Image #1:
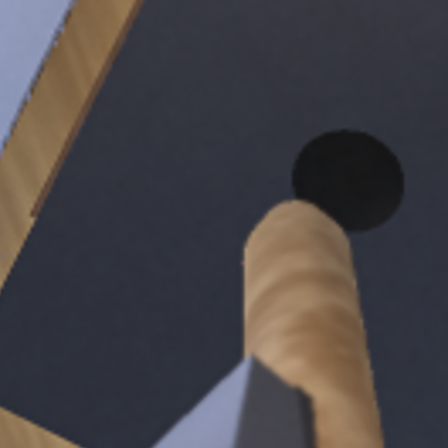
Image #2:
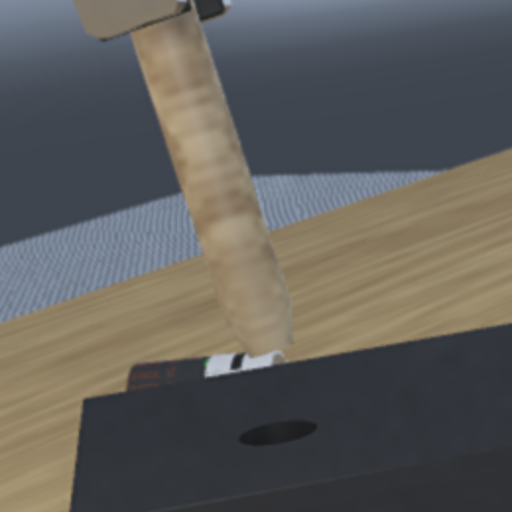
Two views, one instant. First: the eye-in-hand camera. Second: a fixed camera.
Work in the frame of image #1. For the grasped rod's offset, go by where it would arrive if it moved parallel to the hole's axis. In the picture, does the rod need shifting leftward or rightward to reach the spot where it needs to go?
It needs shifting rightward.
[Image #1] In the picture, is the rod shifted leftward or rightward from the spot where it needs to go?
It's shifted leftward.
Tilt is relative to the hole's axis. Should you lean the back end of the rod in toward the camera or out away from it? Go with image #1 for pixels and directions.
away
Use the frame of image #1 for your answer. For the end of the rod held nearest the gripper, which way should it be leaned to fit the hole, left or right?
left
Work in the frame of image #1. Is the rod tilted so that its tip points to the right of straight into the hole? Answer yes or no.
no
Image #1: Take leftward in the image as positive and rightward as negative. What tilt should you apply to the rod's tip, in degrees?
-10°
